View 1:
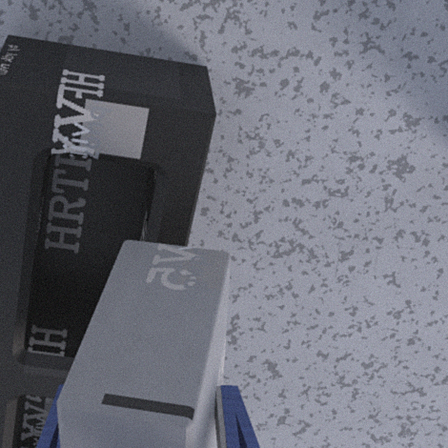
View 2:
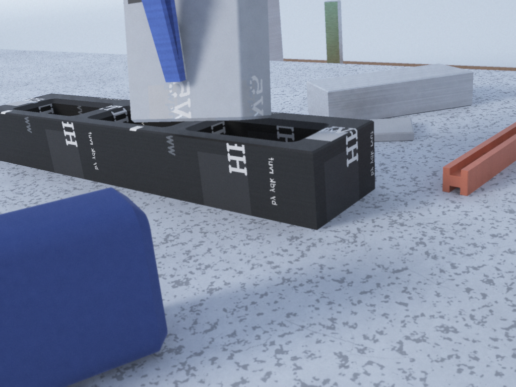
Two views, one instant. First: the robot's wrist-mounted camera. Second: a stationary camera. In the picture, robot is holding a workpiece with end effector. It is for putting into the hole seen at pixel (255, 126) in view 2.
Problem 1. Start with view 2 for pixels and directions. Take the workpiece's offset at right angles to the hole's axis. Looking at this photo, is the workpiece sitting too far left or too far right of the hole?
It's sitting too far left.

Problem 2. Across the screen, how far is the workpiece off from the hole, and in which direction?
18.4 mm to the left

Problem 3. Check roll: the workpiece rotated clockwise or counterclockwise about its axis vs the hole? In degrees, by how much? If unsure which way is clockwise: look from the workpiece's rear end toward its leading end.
9.4° counterclockwise

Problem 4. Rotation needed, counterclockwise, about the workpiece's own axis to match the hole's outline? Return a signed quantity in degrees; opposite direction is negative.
-9.4

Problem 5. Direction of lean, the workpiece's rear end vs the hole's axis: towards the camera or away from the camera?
Away

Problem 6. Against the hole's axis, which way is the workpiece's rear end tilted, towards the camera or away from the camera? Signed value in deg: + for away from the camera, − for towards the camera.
+12.0

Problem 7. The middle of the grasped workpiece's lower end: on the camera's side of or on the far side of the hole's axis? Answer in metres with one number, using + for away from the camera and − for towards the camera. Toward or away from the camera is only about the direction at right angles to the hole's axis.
-0.0085

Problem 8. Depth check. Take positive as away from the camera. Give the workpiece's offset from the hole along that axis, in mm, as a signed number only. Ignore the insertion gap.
-8.5

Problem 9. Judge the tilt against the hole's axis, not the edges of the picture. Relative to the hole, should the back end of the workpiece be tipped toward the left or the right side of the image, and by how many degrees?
Toward the left side, 3.8 degrees

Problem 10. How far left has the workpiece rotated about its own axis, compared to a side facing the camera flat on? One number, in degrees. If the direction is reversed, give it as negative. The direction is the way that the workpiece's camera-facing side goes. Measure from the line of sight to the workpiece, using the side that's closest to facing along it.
+34.2
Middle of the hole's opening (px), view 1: [85, 271]
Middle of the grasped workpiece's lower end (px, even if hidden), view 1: [175, 338]
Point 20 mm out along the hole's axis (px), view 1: [78, 336]
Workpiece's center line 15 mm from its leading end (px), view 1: [160, 394]
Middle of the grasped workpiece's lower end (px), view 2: [200, 120]
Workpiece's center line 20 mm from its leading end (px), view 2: [197, 58]
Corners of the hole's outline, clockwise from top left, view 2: [188, 128], [224, 115], [325, 124], [292, 140]
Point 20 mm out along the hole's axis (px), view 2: [250, 69]
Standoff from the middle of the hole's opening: 0.0064 m
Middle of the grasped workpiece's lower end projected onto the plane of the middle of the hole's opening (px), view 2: [202, 138]
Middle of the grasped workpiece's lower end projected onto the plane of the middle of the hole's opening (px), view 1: [174, 318]
